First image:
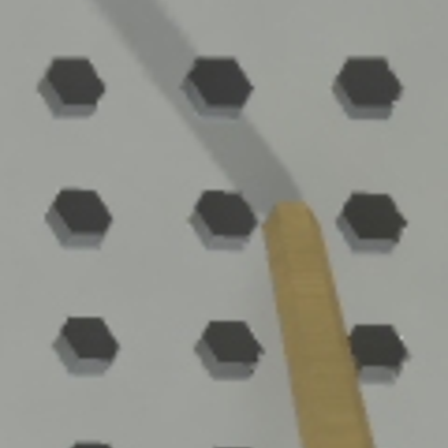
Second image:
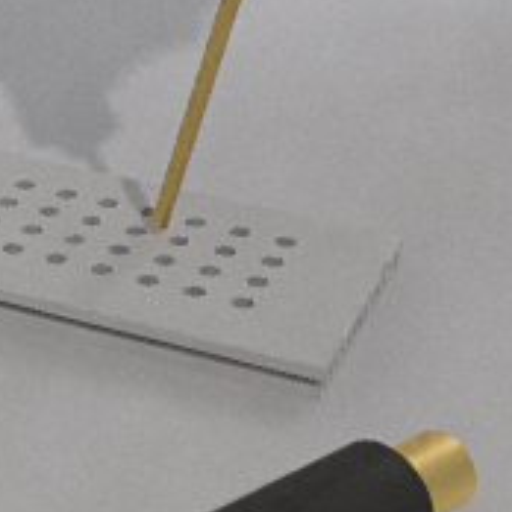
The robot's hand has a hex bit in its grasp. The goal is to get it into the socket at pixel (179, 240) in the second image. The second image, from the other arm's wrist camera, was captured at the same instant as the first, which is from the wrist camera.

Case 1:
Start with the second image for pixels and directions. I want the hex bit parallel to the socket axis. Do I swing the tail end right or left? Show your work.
Tip at [158, 225]
30 mm back along its center line: [207, 73]
If it were straight, that would be at [171, 64]
The difference has a component of 36.2 px right
At about 6.16 px/mm, that's 36.2 / 6.16 = 5.9 mm
Its tail end leans asin(5.9 / 30) = 11° that way, so its tip points left
Answer: left
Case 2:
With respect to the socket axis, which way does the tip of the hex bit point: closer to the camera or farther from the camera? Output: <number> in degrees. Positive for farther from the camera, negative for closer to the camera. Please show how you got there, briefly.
If it were straight, the hex bit would be seen about 62° from end-on
It's seen about 60° from end-on
Its tail end leans 62 - 60 = 2° closer to the camera, so its tip points farther from the camera
Answer: 2
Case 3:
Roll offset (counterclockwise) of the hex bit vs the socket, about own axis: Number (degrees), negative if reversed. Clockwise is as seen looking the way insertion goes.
-3
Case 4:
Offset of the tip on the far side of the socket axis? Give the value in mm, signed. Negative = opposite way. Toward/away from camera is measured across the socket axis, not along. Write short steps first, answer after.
The second image: tip at [158, 225], socket at [179, 240]
The first image: tip at [290, 224], socket at [370, 223]
Let g be the gap along the axis, d the offset away from the second image's camera, and s the offset to the right in the second image
s ≈ -3.9 mm
In the second image it looks 2.3 mm out along the axis: 0.88 g + 0.47 d = 2.3
In the first image it looks 1.5 mm out along the axis: 0.34 g - 0.74 d - 0.58 s = 1.5
Solving: g = 1.7 mm, d = 1.8 mm
Answer: 1.8
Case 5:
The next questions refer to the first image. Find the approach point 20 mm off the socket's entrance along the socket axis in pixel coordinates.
[324, 353]
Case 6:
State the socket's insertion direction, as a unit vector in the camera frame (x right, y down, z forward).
[0.20, -0.27, 0.94]
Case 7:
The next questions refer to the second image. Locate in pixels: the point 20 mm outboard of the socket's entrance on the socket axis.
[189, 135]
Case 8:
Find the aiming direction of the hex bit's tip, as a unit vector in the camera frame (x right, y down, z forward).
[-0.17, 0.75, 0.64]
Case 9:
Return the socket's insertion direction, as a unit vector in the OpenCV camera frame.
[0.02, 0.81, 0.58]
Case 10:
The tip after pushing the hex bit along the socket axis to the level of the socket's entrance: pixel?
[157, 234]
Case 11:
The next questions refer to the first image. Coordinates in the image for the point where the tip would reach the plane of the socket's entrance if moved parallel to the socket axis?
[294, 214]
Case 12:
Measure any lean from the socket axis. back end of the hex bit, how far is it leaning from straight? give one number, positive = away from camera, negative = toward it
-5°
